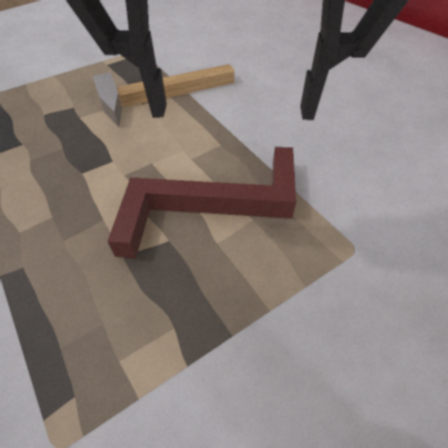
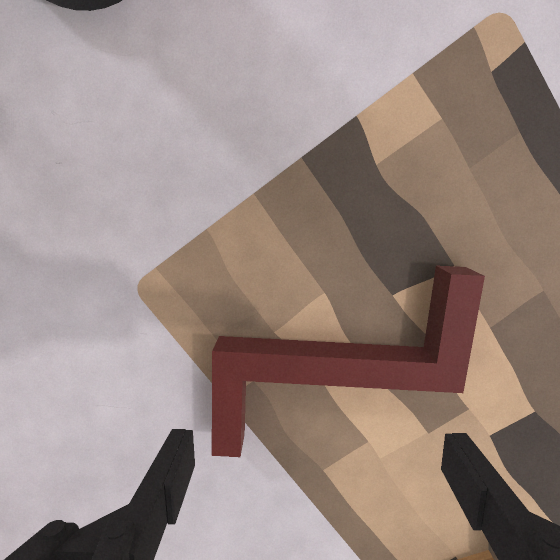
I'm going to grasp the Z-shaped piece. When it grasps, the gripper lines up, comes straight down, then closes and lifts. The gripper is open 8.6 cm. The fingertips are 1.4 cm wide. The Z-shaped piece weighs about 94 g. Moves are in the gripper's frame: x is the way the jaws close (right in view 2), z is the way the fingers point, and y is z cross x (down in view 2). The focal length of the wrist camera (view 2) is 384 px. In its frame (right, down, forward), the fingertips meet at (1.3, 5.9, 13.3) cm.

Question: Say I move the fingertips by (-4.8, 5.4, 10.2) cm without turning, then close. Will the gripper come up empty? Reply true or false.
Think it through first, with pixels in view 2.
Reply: Open fingertips: (162, 412) and (295, 414)
Their height above the table: 1.0 cm
Way in: clear.
The fingers overlap it by 1.3 cm from their tips.
Width at the pads: 1.8 cm
Once gripped, the pads press on it head-on.
Weight: about 94 g
Center of mass: (336, 363), 7.6 cm horizontally from the middle of where it's gripped
The pads can hold that.
Answer: false

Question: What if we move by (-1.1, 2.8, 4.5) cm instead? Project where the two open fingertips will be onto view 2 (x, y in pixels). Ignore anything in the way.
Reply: (197, 434) and (377, 436)
